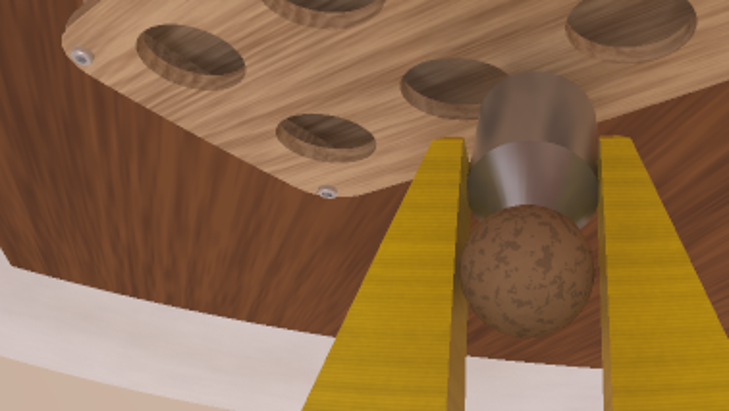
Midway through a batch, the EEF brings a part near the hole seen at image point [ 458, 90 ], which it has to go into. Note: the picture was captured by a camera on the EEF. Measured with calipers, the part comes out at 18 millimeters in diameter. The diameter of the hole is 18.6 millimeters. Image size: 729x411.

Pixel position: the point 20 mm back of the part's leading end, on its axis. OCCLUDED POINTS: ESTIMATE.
[531, 204]
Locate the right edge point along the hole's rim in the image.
[517, 92]
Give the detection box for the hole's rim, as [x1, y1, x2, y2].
[400, 57, 517, 120]
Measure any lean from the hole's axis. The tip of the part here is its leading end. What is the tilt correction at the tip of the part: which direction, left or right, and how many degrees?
Left, 3.7°
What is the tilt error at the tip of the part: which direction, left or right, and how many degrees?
Right, 3.7°
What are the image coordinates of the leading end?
[537, 120]
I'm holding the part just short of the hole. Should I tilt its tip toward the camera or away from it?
Toward the camera.
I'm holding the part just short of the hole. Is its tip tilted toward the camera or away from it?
Away from the camera.
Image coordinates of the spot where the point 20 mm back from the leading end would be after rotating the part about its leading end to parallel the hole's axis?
[537, 242]
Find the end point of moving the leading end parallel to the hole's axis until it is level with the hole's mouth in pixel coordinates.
[537, 91]
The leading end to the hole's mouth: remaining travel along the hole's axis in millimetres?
5 mm
